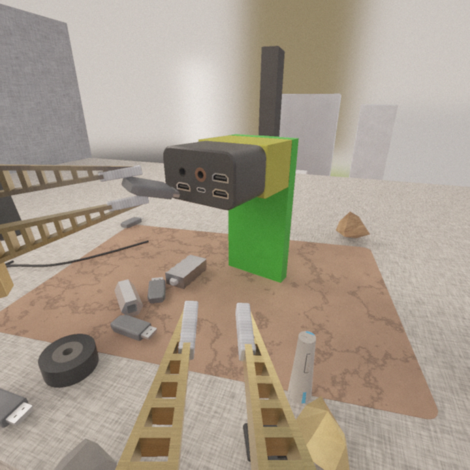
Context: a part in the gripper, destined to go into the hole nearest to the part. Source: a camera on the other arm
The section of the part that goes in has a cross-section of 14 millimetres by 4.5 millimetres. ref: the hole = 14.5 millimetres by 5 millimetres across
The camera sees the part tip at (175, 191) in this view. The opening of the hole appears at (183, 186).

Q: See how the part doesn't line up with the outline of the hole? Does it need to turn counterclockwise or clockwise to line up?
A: counterclockwise
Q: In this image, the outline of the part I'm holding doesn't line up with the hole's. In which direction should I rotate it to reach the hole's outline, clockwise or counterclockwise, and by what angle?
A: Counterclockwise, 15.7°.
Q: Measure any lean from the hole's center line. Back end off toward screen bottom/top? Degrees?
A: Toward screen top, 20.0°
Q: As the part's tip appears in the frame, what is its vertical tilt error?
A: Tip tilted down
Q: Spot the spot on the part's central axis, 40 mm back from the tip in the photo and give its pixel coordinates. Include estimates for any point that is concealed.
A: (134, 186)
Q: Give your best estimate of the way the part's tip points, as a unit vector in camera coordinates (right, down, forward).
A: [0.63, 0.00, 0.77]
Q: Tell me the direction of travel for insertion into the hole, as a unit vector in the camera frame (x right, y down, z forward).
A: [0.55, -0.34, 0.77]
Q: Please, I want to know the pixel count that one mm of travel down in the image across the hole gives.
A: 1.1
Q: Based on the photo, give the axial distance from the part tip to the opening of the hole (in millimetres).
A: 13.2 mm
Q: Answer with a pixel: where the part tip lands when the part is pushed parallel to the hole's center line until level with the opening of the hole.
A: (185, 188)
